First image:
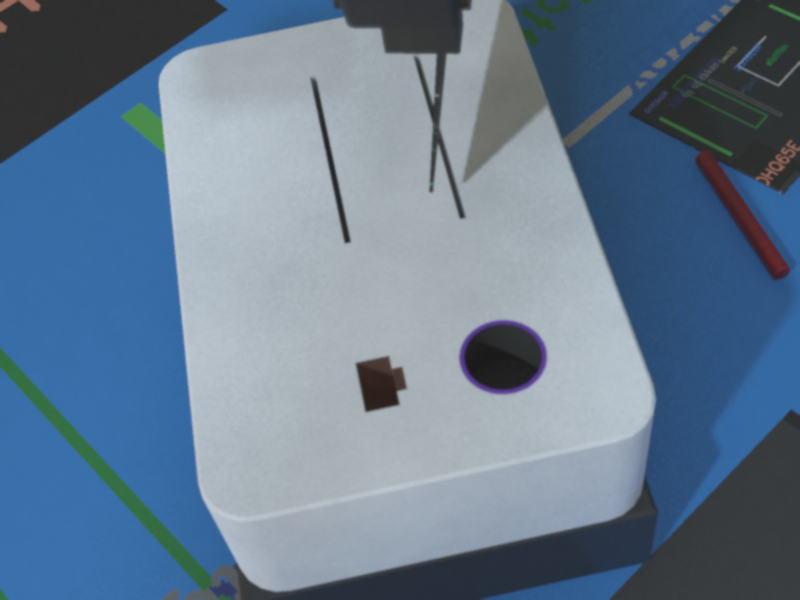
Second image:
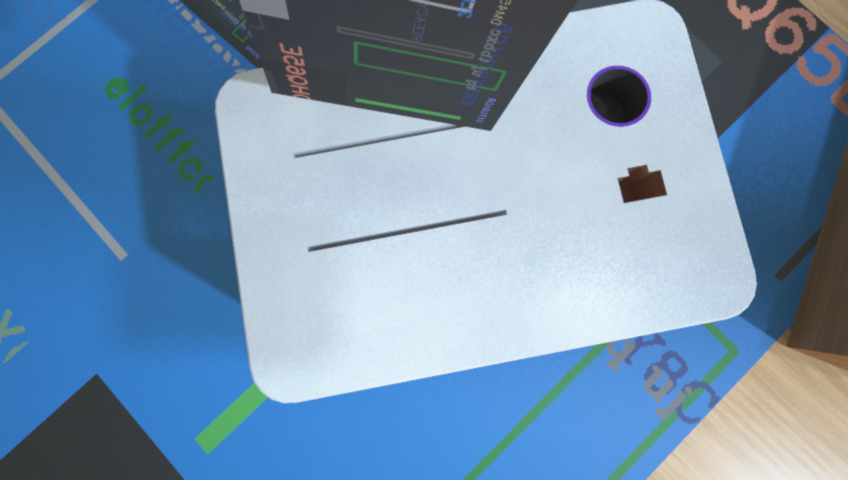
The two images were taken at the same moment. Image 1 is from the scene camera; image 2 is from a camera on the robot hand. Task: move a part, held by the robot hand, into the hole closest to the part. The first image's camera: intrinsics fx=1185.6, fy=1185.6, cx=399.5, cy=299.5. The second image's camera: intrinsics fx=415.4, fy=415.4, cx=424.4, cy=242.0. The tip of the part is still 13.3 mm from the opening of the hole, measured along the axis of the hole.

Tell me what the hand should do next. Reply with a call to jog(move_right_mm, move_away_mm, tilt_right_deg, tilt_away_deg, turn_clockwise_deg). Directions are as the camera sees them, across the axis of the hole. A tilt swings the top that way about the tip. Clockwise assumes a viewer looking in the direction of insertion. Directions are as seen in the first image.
jog(-1.6, 0.0, -5, 10, -17)
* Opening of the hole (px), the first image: (438, 132)
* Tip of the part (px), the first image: (441, 91)
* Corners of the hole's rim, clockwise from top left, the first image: (413, 57), (419, 56), (465, 215), (459, 216)
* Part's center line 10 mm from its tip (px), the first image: (442, 64)
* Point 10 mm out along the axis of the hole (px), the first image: (435, 102)
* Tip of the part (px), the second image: (385, 111)
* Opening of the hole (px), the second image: (390, 137)
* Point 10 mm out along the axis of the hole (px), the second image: (386, 123)
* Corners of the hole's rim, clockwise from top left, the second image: (295, 152), (483, 118), (484, 123), (296, 157)
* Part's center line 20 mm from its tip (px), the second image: (392, 59)
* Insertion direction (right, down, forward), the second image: [0.01, 0.12, 0.99]
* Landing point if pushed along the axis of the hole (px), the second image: (390, 132)
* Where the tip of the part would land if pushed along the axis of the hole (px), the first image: (445, 131)
